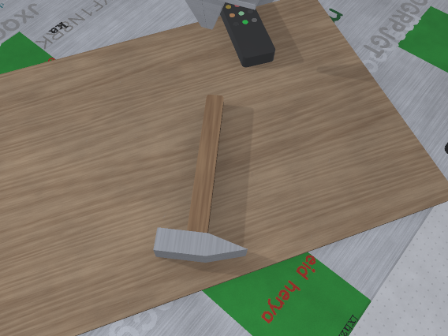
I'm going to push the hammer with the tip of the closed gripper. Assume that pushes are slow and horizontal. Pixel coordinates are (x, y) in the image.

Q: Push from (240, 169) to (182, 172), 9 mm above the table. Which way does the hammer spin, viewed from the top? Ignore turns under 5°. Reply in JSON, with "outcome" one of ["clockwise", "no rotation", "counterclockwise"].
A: {"outcome": "counterclockwise"}
